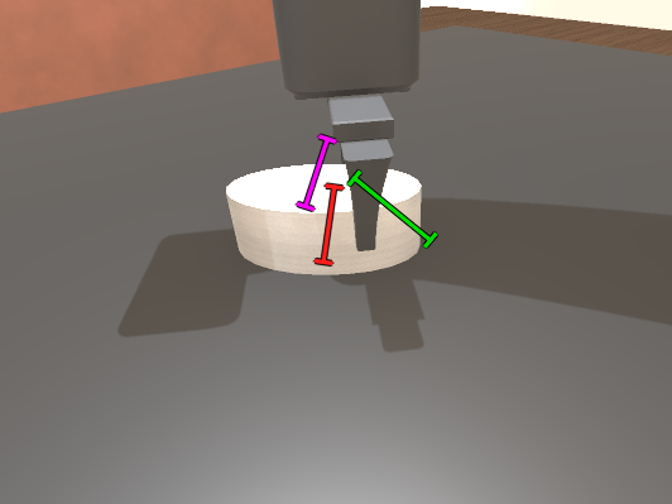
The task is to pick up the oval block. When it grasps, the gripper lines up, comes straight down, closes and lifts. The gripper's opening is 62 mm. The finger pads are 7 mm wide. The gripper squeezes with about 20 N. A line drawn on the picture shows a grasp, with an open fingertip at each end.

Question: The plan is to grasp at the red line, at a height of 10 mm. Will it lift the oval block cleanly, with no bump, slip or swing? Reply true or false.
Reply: true
